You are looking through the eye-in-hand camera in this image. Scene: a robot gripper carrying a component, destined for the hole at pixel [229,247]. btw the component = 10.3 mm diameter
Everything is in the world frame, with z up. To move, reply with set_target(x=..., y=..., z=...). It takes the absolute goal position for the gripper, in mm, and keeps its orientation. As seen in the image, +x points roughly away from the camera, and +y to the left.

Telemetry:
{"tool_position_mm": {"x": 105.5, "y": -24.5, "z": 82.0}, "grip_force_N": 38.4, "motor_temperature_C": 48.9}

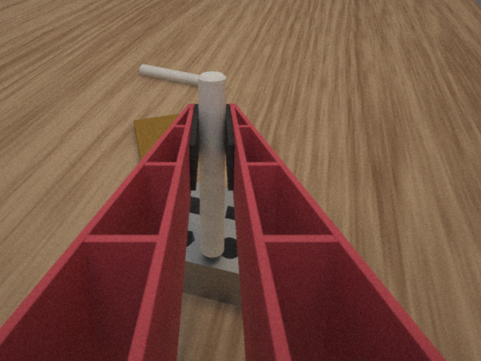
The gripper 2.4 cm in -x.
set_target(x=81.5, y=-24.5, z=82.0)

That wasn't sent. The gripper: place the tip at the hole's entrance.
set_target(x=109.0, y=-32.3, z=79.2)
